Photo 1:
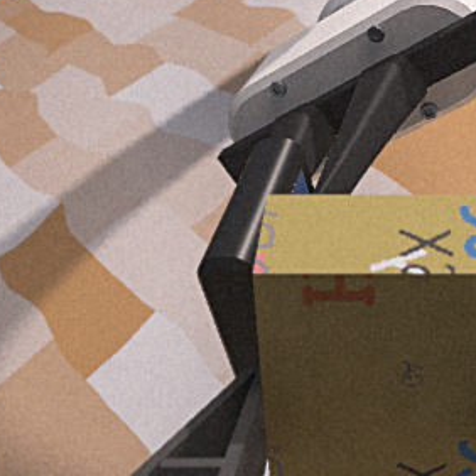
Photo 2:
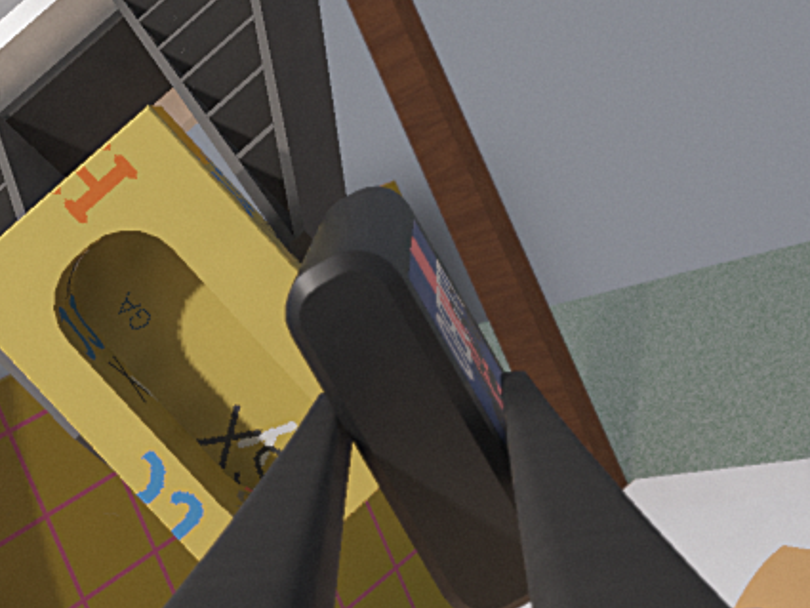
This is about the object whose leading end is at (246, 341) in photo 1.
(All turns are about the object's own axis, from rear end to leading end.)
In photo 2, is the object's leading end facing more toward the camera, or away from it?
away
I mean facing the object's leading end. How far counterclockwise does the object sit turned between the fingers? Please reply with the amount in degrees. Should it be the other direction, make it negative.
-23
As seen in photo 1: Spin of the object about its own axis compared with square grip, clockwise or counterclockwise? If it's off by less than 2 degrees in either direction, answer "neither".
clockwise
